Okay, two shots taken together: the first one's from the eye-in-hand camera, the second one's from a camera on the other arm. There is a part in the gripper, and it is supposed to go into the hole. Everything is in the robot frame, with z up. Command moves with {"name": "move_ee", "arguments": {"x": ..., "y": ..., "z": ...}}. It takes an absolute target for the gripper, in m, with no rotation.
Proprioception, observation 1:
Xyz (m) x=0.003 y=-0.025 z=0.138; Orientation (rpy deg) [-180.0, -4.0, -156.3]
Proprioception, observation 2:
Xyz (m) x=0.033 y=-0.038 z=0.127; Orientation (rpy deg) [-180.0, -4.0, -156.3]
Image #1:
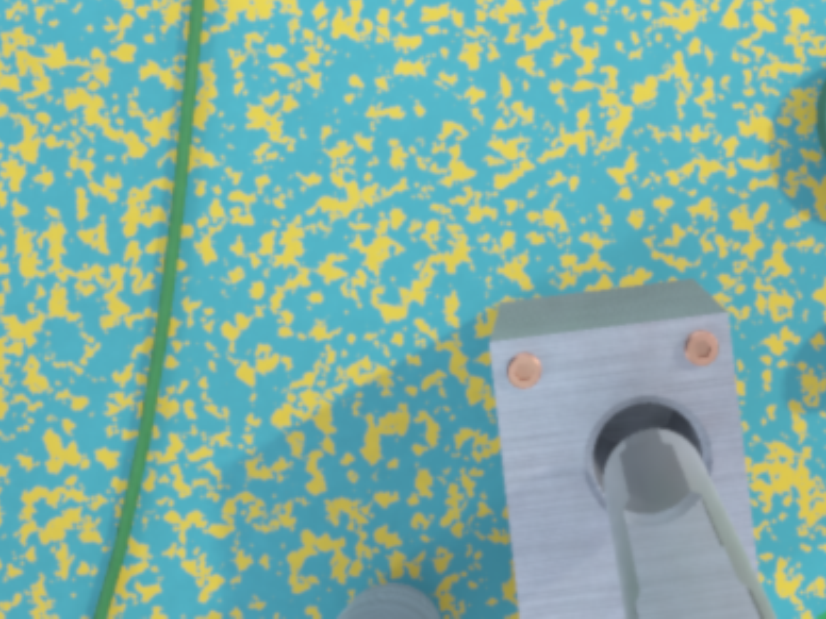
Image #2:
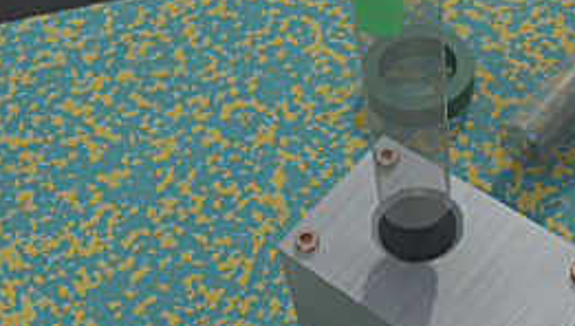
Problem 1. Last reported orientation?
[-180.0, -4.0, -156.3]

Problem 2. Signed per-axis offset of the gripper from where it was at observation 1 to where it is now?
x=0.030 y=-0.013 z=-0.011
